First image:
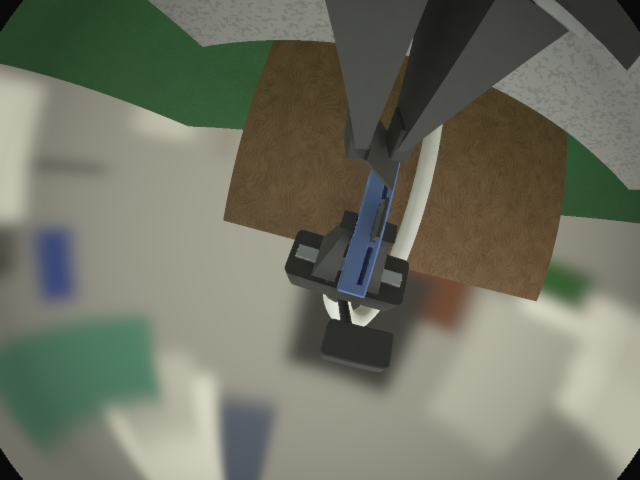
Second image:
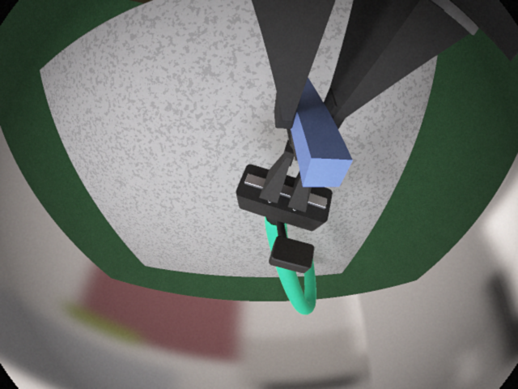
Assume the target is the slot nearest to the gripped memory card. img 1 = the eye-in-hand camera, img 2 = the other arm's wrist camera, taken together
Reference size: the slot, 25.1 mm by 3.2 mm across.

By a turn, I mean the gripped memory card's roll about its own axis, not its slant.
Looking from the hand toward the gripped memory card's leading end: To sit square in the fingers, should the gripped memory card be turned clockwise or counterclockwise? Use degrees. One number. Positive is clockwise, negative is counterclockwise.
-24

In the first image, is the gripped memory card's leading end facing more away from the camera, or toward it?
away

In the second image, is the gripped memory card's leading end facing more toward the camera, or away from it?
toward

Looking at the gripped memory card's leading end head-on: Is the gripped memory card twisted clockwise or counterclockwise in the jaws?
counterclockwise

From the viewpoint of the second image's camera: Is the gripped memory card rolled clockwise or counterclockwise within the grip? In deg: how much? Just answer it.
counterclockwise, 24 deg
